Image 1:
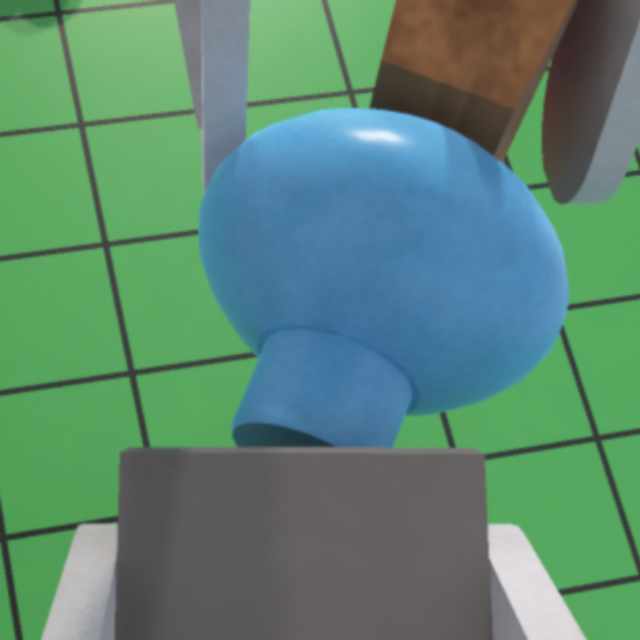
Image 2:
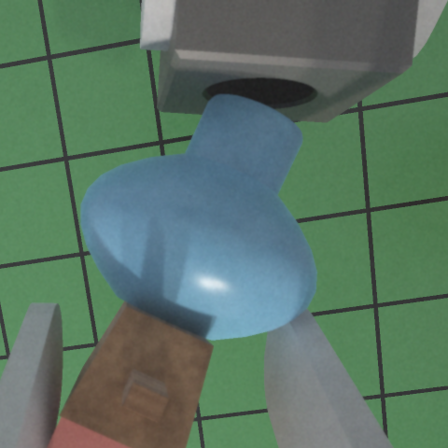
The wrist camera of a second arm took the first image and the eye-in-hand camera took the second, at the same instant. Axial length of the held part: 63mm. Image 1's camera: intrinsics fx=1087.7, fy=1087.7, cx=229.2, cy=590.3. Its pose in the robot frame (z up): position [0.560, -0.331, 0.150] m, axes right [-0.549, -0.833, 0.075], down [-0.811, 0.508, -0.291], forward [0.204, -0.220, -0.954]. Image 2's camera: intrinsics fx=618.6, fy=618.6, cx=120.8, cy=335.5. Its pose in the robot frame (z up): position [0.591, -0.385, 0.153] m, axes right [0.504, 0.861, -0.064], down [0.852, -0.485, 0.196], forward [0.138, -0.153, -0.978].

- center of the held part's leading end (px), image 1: (302, 460)
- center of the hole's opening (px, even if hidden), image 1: (302, 495)
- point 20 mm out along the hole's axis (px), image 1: (300, 298)
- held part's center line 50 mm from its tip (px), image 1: (472, 36)
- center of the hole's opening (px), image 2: (258, 95)
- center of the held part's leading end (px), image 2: (256, 118)
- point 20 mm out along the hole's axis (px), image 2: (248, 232)
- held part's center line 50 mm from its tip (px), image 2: (116, 420)
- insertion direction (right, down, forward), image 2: [0.06, -0.99, -0.11]
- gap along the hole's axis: 3.4 mm
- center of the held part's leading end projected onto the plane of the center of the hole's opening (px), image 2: (258, 95)
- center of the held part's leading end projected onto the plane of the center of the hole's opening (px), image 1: (302, 495)

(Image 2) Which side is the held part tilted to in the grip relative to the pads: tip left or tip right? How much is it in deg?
right, 23°

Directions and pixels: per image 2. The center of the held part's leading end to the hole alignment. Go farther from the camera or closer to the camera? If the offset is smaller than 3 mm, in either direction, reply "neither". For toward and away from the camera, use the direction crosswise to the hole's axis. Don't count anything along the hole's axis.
neither

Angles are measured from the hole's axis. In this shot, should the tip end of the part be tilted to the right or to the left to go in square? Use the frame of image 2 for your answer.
It should be tilted to the left.

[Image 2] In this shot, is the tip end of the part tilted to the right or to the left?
It's tilted to the right.
